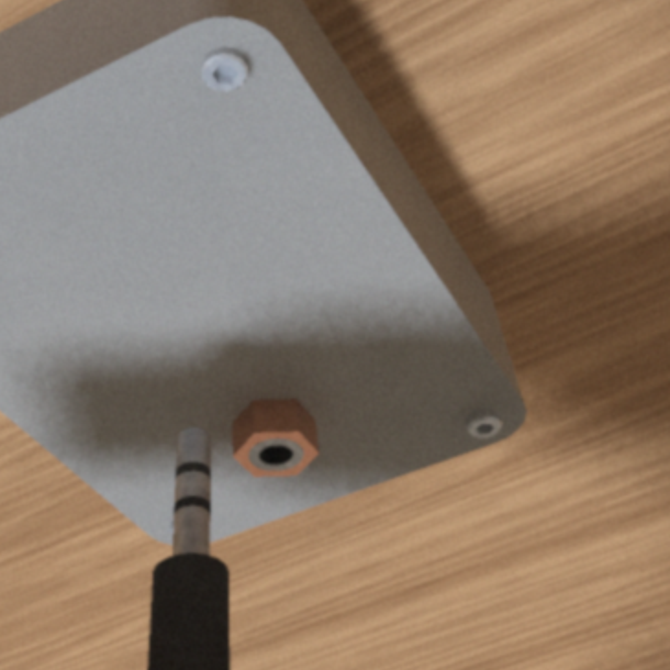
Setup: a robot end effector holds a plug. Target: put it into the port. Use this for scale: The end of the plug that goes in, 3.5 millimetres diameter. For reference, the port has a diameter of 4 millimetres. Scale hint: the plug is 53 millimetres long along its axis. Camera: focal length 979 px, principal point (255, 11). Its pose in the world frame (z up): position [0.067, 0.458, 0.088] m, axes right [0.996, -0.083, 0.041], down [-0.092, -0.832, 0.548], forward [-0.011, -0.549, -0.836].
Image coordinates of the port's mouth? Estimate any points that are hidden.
(276, 454)

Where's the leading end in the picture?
(194, 433)

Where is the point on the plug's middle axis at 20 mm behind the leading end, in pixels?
(189, 645)

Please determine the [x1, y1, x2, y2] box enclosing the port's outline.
[258, 444, 293, 464]

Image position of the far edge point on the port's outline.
(276, 464)

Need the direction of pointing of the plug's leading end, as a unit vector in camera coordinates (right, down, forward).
[-0.03, -0.54, 0.84]

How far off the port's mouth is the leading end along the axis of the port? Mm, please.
7 mm

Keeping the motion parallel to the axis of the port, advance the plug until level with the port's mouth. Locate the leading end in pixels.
(194, 377)

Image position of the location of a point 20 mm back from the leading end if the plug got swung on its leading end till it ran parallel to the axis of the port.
(191, 647)

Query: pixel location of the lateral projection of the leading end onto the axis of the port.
(279, 511)

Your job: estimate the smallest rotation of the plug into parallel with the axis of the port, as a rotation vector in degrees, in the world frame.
[1, 0, 0]

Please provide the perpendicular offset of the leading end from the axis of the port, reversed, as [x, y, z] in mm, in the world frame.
[7.7, -15.5, 0.0]

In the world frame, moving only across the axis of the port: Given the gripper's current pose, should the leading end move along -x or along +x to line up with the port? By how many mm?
+x, 8 mm

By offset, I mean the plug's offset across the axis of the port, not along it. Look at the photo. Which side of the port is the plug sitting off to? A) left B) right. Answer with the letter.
A

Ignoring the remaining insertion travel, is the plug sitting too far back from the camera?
No.

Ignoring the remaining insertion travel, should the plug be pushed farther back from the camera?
Yes.
